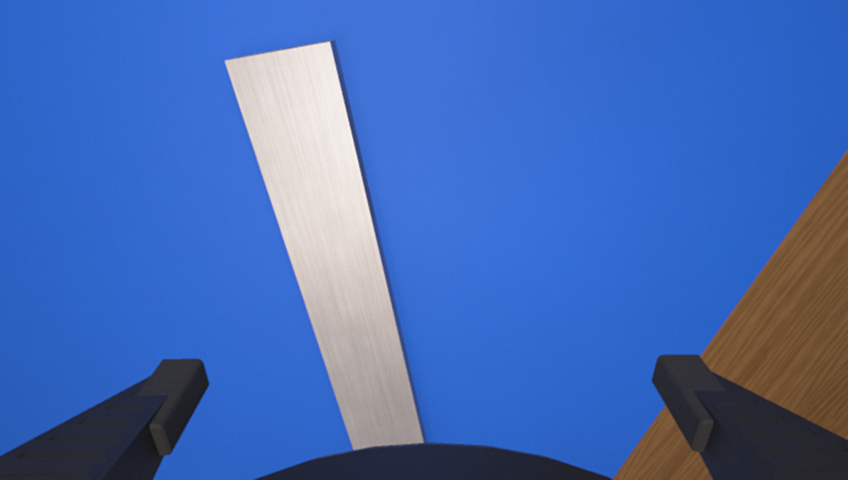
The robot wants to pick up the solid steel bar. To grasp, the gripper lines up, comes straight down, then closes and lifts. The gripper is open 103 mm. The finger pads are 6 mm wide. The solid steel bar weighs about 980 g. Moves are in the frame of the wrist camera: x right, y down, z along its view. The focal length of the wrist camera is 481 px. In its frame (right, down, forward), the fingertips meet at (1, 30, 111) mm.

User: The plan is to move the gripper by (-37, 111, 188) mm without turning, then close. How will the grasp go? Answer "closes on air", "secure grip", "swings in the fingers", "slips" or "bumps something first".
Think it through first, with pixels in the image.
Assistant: Open fingertips: (283, 466) and (449, 465)
Their height above the table: 5 mm
Way in: clear.
The fingers overlap it by 7 mm from their tips.
Width at the pads: 41 mm
Once gripped, the pads press on it head-on.
Weight: about 980 g
Center of mass: (353, 311), 118 mm horizontally from the middle of where it's gripped
That's more twist than the pads can resist.
Answer: swings in the fingers

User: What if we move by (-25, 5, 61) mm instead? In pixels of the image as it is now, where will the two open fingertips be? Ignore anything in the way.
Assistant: (213, 340) and (500, 337)
